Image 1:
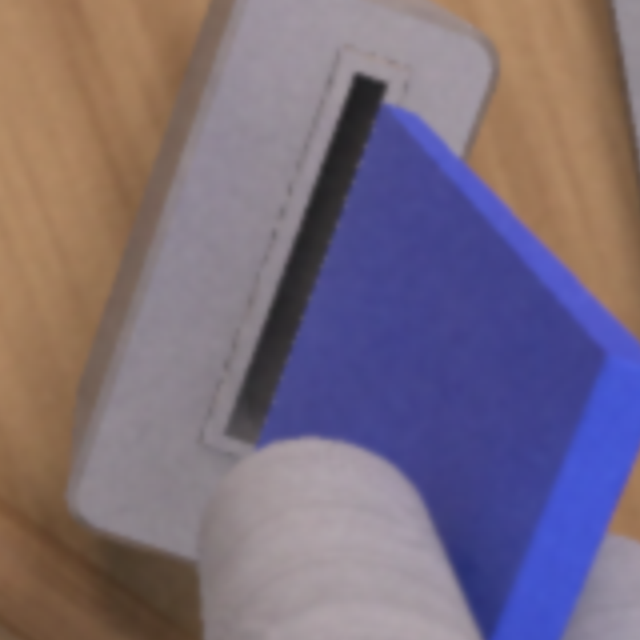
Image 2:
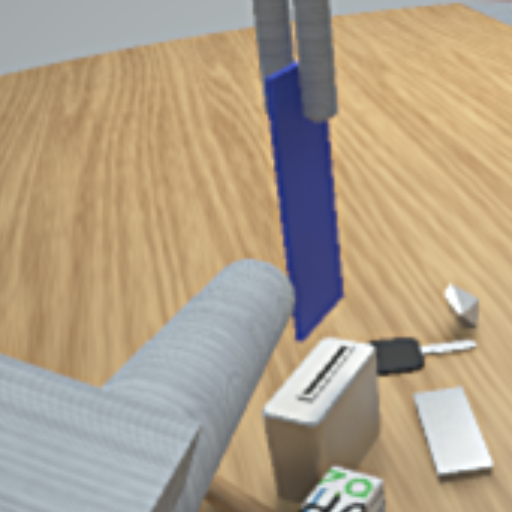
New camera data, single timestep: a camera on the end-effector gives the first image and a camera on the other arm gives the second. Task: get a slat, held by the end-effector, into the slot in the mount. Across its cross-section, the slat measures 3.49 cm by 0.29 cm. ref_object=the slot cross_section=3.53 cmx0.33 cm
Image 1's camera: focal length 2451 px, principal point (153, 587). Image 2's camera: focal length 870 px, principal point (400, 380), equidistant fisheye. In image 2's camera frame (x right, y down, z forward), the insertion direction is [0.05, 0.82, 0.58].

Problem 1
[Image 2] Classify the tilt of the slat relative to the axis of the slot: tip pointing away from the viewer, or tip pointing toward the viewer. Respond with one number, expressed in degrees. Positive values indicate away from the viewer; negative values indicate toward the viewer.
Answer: 0.0
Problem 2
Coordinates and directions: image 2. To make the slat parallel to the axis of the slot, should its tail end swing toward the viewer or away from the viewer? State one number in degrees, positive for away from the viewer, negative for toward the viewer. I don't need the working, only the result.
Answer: 0.0
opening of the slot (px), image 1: (304, 262)
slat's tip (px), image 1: (324, 310)
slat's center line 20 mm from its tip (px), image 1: (344, 362)
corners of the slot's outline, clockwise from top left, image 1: (355, 70), (389, 83), (256, 446), (222, 435)
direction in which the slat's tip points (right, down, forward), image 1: [-0.01, -0.30, 0.95]
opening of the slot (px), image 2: (326, 369)
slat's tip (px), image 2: (321, 318)
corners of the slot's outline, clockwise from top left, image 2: (342, 345), (349, 346), (309, 395), (302, 393)
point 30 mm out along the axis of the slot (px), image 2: (319, 302)
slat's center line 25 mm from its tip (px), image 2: (314, 259)
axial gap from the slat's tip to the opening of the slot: 23.2 mm
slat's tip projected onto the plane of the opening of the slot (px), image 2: (326, 369)
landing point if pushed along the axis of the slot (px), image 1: (305, 262)
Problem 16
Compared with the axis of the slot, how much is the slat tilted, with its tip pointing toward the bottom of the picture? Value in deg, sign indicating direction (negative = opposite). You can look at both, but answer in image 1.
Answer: 0.0
